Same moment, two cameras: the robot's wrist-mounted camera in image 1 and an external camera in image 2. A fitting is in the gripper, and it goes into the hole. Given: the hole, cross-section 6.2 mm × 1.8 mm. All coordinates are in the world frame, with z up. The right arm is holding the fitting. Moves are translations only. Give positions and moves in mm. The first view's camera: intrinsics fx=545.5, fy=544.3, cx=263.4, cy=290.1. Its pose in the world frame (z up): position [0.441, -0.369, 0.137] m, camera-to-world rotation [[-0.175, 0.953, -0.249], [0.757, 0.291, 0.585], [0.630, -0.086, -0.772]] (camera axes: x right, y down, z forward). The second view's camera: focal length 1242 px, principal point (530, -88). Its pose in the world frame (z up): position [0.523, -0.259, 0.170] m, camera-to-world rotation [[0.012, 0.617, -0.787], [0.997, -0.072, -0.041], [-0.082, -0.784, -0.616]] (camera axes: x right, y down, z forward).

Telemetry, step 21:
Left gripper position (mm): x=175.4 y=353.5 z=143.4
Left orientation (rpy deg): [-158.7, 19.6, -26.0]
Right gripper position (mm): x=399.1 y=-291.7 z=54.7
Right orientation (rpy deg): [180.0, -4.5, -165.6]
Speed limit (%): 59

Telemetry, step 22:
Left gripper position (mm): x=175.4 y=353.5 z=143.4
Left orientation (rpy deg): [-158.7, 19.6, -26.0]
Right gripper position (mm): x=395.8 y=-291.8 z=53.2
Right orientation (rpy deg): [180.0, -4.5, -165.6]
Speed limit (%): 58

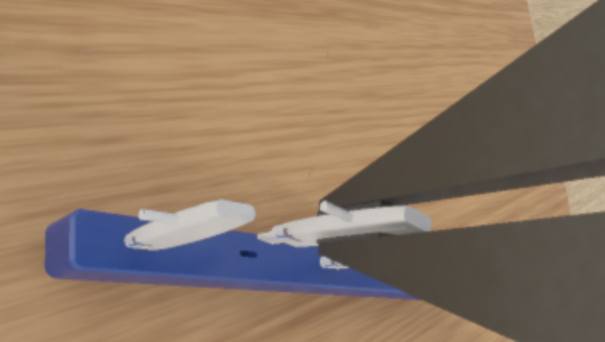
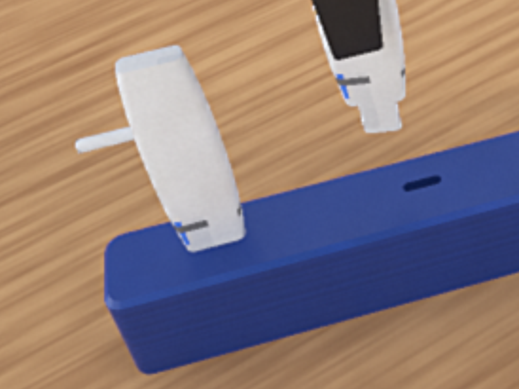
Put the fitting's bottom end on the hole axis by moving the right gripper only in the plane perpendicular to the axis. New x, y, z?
x=396.7 y=-287.5 z=53.2
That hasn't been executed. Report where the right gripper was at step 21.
x=399.1 y=-291.7 z=54.7
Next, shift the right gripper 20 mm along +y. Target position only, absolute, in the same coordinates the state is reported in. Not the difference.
x=395.8 y=-271.8 z=53.2
